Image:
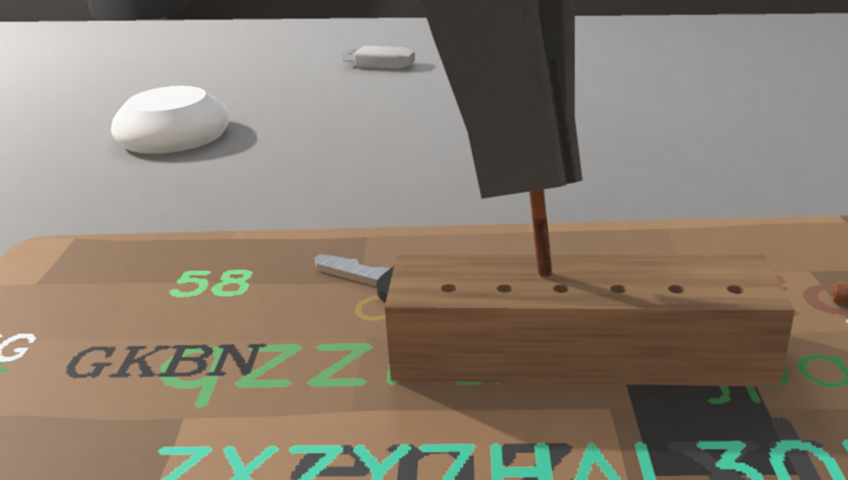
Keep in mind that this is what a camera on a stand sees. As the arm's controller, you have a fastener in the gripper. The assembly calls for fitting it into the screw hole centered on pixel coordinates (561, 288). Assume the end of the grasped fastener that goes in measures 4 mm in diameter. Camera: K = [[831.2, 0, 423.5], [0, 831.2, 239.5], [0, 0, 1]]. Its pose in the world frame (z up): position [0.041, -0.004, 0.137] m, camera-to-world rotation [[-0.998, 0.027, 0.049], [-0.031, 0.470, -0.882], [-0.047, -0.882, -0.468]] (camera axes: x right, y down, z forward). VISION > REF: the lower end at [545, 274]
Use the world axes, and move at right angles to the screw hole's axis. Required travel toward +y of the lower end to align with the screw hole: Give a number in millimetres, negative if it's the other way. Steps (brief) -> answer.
Move to the right ≈ 4.2 mm, along [-0.99, 0.12, 0.00]
Move away from the viewer ≈ -6.6 mm, along [-0.12, -0.99, 0.00]
y: 4.2 × 0.12 + -6.6 × -0.99 = 7.0 mm
Final answer: +7.0
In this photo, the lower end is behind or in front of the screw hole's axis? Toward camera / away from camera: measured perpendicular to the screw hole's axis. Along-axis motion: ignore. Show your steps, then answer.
Lower end at [545, 274], screw hole at [561, 288]
Gap along the axis ≈ 0.4 mm
Pushed straight in, it lands at [545, 275]
Its miss has a component of 13.0 px away from the viewer
Scale that way ≈ 1.95 px/mm
Offset = 13.0 / 1.95 = 6.7 mm
Final answer: Behind
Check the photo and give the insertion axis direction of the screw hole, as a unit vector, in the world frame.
[0.00, 0.00, -1.00]
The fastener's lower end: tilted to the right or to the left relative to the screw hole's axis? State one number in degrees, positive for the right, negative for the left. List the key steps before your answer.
Lower end at [545, 274]
20 mm back along its center line: [538, 206]
If it were straight, that would be at [546, 206]
The difference has a component of 8.7 px to the left
At about 3.94 px/mm, that's 8.7 / 3.94 = 2.2 mm
Its top leans asin(2.2 / 20) = 6° that way, so its lower end points to the right
Final answer: +6
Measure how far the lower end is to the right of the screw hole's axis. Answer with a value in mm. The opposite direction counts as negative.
-4.2
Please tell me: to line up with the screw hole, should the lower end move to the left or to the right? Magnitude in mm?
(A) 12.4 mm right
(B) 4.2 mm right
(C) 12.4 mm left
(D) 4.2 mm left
B
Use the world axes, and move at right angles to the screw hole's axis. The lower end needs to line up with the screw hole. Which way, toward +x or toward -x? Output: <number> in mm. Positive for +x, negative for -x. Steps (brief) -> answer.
Move to the right ≈ 4.2 mm, along [-0.99, 0.12, 0.00]
Move away from the viewer ≈ -6.6 mm, along [-0.12, -0.99, 0.00]
x: 4.2 × -0.99 + -6.6 × -0.12 = -3.4 mm
Final answer: -3.4
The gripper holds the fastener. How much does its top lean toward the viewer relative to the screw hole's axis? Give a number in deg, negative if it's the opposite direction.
-1
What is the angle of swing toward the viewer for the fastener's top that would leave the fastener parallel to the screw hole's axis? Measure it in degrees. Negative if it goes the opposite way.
+1
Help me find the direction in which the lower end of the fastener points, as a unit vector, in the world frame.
[-0.11, 0.03, -0.99]
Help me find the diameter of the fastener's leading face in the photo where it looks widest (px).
15 px
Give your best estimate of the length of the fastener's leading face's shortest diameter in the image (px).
7 px
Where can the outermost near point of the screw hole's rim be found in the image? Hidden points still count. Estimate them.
[561, 292]
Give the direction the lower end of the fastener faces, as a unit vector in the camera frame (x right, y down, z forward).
[0.15, 0.89, 0.43]
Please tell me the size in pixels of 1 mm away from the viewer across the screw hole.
2.0
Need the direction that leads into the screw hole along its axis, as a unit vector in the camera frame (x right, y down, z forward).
[0.05, 0.88, 0.47]
